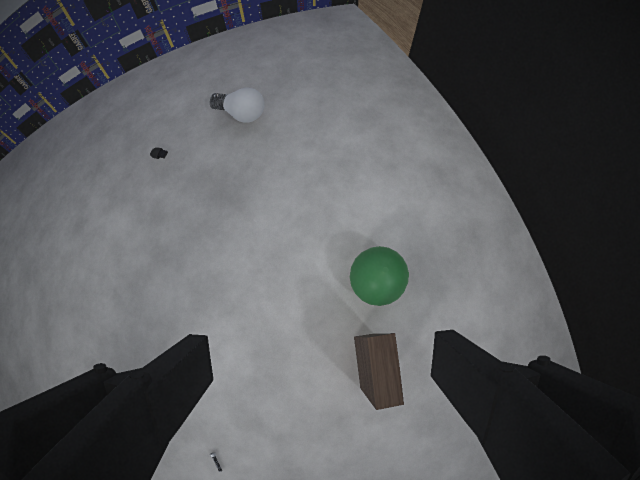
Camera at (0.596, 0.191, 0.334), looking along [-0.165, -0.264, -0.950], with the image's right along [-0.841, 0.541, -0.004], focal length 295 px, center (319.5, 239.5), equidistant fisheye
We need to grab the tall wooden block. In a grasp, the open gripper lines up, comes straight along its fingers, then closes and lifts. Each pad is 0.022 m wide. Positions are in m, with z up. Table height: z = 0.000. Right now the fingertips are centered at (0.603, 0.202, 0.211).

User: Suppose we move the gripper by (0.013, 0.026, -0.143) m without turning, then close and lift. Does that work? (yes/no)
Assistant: no
